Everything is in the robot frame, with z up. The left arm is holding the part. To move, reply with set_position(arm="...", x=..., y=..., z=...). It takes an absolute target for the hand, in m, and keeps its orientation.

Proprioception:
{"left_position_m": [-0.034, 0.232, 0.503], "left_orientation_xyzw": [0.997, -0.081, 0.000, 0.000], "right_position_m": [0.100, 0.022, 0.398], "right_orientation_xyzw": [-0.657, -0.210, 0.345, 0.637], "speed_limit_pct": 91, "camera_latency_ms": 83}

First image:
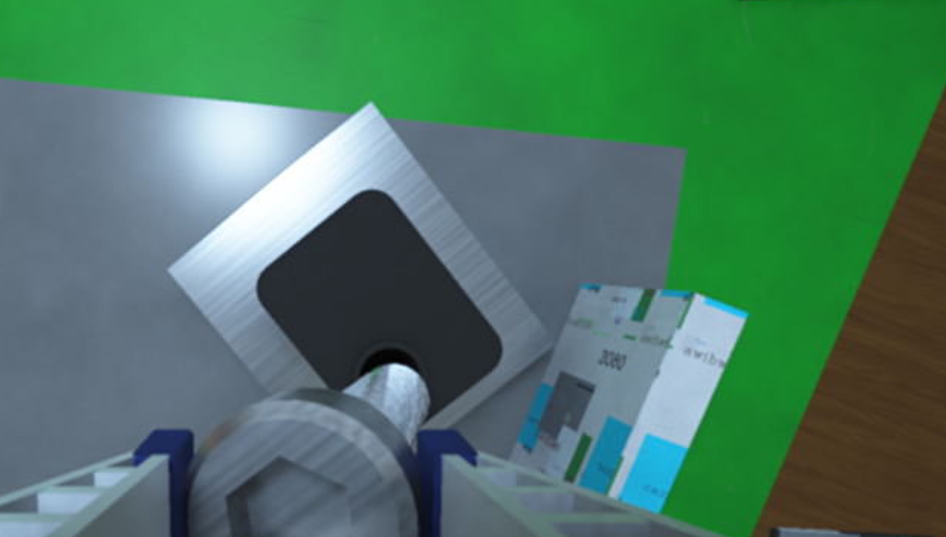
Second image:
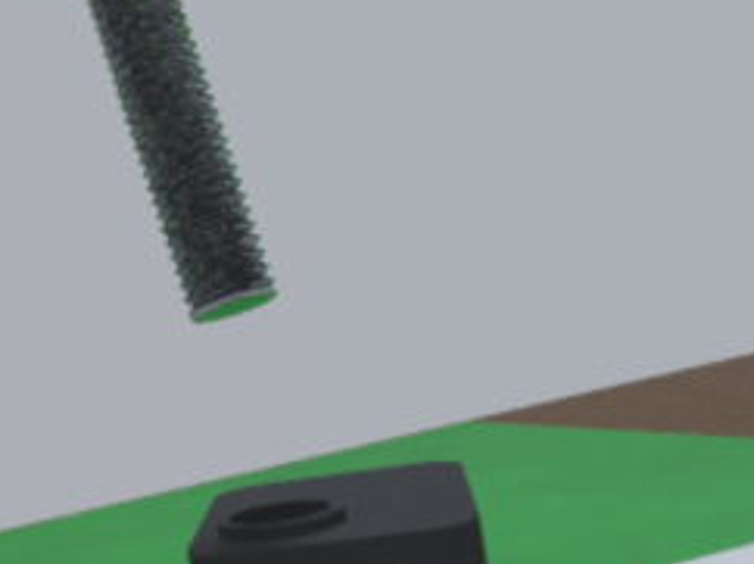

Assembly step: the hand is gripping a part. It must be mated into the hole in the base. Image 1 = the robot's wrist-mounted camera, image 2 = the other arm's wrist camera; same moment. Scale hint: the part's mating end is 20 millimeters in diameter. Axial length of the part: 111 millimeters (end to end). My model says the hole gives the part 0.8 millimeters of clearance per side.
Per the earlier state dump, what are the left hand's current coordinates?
[-0.034, 0.232, 0.503]
